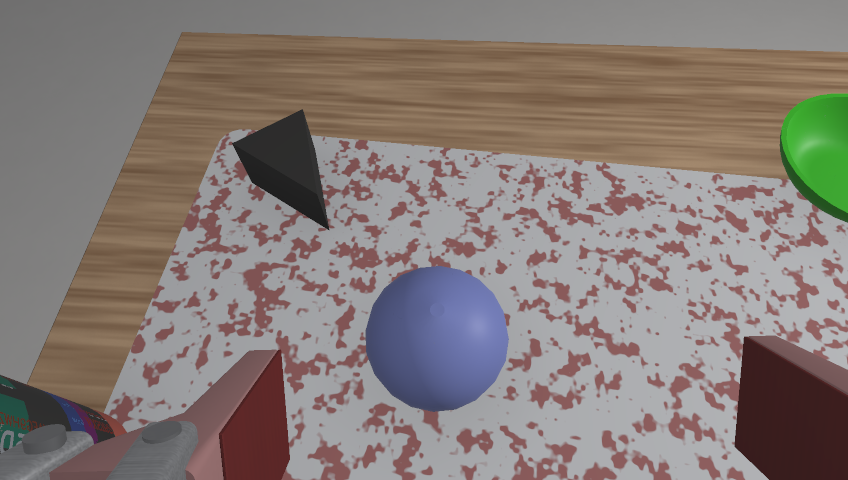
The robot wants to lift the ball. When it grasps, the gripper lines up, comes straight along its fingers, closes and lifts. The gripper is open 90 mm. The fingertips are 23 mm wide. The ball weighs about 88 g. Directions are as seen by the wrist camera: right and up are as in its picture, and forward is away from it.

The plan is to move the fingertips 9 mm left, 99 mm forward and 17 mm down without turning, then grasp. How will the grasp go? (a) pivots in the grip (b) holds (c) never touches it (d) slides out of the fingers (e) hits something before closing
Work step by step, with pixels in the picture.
Open fingertips: [329, 368] and [559, 361]
Their height above the table: 63 mm
Way in: clear.
Between the pads: nothing. They close 4 mm short of it.
Answer: c

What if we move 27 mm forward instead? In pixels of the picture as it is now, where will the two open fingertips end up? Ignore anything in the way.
[314, 371] and [673, 361]
